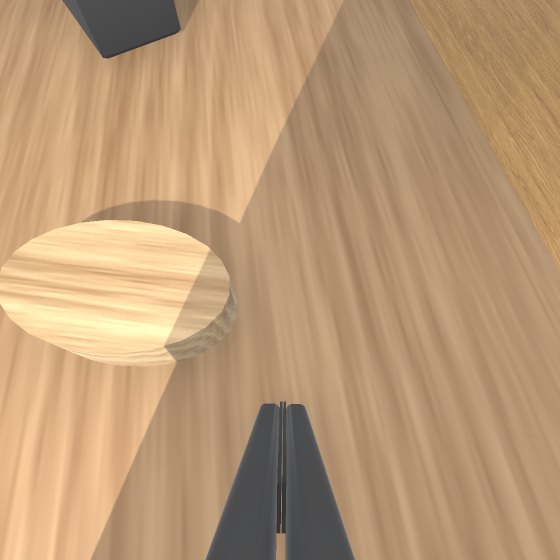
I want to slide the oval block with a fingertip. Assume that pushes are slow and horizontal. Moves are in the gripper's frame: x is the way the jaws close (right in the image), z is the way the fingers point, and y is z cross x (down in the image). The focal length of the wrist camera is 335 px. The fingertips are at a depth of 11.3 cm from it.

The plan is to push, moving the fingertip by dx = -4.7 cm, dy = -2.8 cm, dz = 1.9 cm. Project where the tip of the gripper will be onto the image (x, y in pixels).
[160, 321]

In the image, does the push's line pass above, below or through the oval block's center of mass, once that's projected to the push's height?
Through it

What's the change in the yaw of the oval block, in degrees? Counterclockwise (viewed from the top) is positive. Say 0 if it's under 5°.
0
